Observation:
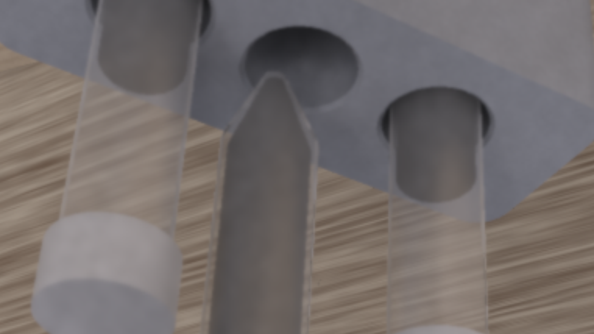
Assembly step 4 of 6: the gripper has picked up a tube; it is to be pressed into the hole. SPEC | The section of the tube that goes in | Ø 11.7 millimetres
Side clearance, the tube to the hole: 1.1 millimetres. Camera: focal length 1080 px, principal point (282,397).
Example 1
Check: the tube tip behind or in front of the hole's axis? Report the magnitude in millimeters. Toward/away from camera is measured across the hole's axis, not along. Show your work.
Tip at (274,79), hole at (301,72)
Gap along the axis ≈ 0.2 mm
Pushed straight in, it lands at (274,78)
Its miss has a component of 7.9 px away from the viewer
Scale that way ≈ 5.88 px/mm
Offset = 7.9 / 5.88 = 1.3 mm
Answer: 1.3 mm behind
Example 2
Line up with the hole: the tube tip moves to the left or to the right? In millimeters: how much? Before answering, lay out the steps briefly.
Tip at (274,79), hole at (301,72)
Gap along the axis ≈ 0.2 mm
Pushed straight in, it lands at (274,78)
Its miss has a component of 25.7 px to the left
Scale that way ≈ 8.21 px/mm
Offset = 25.7 / 8.21 = 3.1 mm
Answer: 3.1 mm right
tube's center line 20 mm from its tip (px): (264,212)
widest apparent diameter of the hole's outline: 114 px
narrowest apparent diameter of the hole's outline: 82 px
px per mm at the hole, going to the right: 8.2
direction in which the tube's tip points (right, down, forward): [0.06, -0.89, 0.45]
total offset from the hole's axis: 3.4 mm
